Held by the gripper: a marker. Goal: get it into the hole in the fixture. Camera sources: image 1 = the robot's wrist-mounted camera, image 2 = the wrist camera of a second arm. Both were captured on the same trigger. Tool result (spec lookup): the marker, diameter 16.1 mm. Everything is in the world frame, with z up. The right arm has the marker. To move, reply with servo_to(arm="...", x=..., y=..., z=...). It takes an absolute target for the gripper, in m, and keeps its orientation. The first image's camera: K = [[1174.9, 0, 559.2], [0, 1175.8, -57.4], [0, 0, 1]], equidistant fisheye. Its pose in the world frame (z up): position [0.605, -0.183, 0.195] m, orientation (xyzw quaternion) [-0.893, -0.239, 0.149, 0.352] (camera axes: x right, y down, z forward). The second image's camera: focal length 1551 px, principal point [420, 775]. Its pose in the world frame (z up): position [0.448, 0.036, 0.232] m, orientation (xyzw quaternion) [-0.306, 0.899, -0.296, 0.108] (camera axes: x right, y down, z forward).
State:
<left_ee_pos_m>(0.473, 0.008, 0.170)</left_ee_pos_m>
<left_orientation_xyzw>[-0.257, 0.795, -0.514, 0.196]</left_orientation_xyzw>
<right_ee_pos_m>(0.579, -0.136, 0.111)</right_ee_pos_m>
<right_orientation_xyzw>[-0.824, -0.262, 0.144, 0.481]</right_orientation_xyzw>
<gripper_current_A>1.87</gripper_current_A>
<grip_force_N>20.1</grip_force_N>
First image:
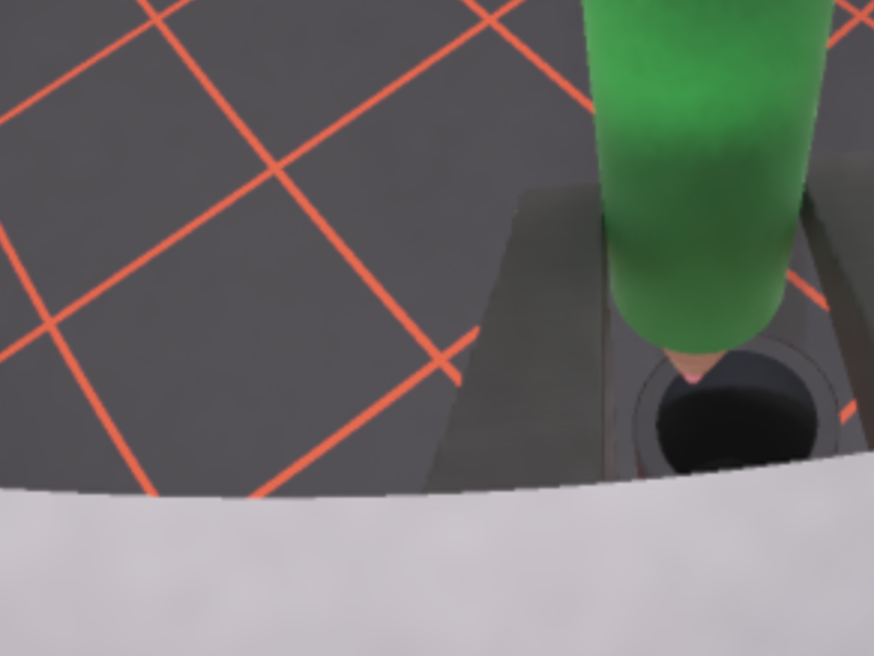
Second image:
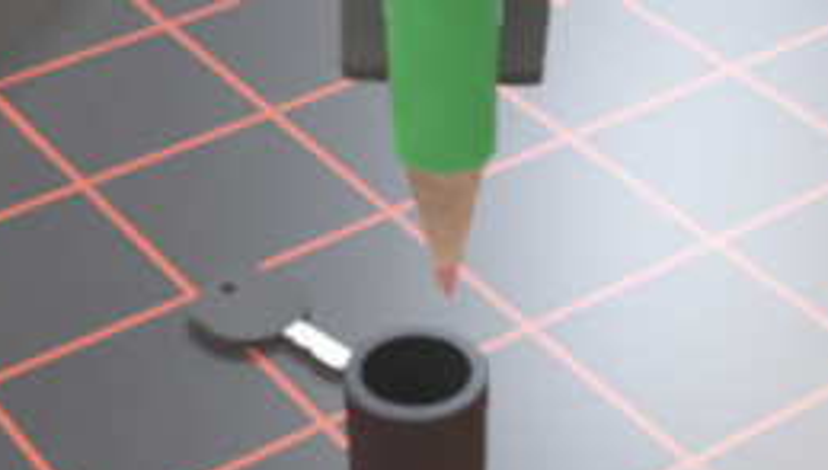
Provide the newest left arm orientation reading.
[-0.257, 0.795, -0.514, 0.196]
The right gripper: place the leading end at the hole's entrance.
servo_to(arm="right", x=0.584, y=-0.133, z=0.095)
